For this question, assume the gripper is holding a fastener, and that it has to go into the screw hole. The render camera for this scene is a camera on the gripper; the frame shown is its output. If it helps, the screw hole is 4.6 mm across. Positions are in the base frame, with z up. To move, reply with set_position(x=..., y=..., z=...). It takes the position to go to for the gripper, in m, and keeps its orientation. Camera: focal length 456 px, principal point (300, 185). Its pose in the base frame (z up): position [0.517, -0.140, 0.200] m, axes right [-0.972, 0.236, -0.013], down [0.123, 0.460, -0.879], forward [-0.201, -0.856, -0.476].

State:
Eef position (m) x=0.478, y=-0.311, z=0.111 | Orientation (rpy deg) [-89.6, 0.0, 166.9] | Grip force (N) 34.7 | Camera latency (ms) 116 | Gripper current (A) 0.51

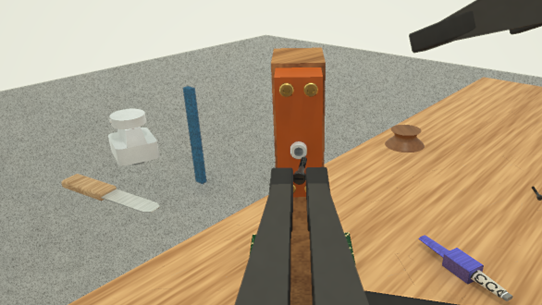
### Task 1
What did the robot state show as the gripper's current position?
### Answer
x=0.478, y=-0.311, z=0.111

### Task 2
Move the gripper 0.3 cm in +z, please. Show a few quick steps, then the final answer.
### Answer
Now at x=0.478, y=-0.311, z=0.111
Move by x=0.000, y=0.000, z=0.003
x: 0.478 + 0.000 = 0.478
y: -0.311 + 0.000 = -0.311
z: 0.111 + 0.003 = 0.114
Answer: set_position(x=0.478, y=-0.311, z=0.114)
